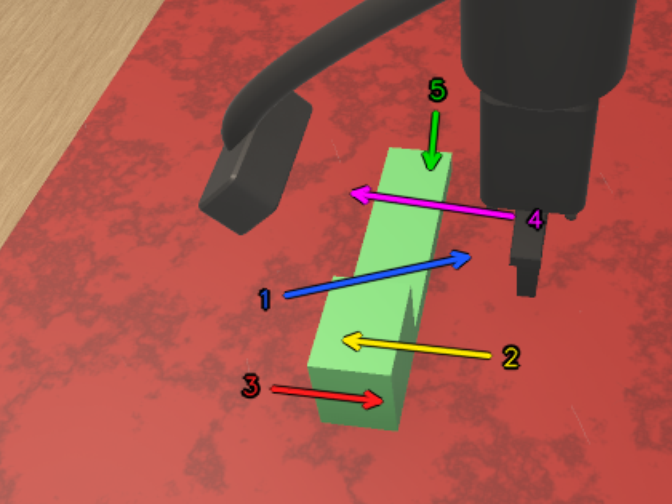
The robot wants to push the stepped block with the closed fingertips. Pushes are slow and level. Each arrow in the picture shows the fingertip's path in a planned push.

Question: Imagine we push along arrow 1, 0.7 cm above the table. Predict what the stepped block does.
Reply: It slides, and turns clockwise by about 40° (seen from above).
